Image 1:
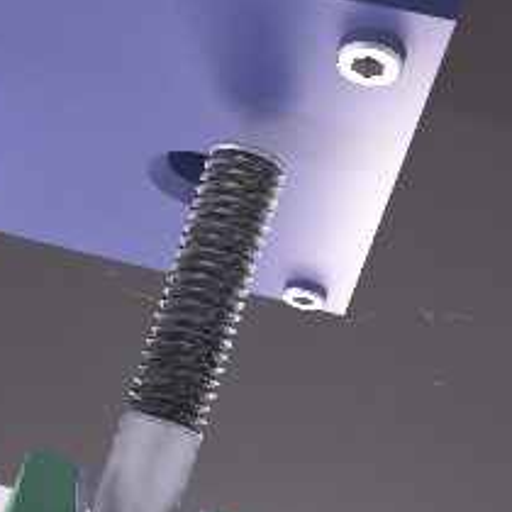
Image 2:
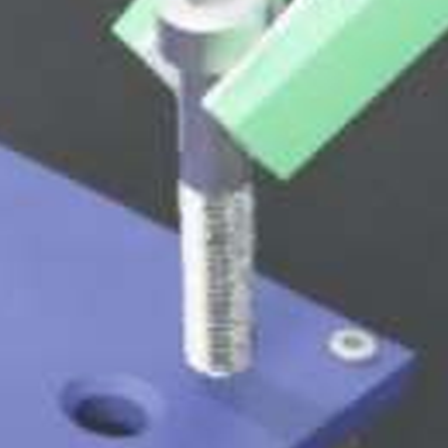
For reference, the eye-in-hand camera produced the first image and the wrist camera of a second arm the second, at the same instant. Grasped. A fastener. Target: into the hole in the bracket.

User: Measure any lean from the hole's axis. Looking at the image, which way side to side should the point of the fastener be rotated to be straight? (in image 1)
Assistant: Left

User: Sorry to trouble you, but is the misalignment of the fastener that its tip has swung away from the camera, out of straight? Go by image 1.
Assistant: No

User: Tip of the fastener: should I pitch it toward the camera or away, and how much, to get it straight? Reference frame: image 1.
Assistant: Away, 10°

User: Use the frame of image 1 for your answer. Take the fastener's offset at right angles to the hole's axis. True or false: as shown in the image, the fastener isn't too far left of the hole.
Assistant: True

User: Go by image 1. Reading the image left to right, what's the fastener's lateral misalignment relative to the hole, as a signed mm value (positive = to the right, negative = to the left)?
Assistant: +4 mm

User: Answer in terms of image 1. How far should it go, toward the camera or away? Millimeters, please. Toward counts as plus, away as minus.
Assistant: -14 mm
